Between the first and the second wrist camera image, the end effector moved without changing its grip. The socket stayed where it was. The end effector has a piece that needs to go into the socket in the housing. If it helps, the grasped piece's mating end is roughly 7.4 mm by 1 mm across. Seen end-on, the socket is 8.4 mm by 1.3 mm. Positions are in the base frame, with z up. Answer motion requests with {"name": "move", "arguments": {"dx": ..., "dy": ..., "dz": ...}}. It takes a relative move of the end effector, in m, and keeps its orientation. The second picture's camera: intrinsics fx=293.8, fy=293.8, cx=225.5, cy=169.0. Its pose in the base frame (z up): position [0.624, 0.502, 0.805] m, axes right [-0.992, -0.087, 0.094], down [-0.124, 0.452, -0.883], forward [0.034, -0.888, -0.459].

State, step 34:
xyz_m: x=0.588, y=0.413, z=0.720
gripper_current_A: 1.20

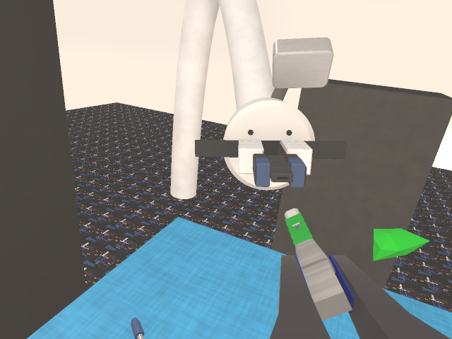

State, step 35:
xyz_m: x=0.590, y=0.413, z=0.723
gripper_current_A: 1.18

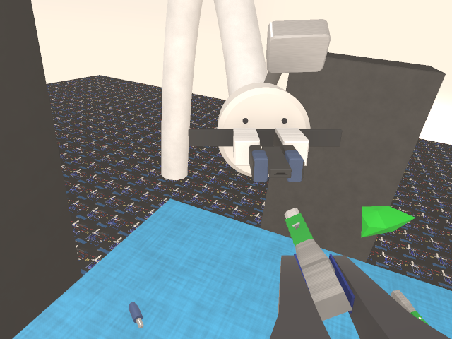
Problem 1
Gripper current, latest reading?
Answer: 1.18 A

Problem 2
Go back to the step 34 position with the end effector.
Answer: {"name": "move", "arguments": {"dx": -0.002, "dy": 0.000, "dz": -0.003}}
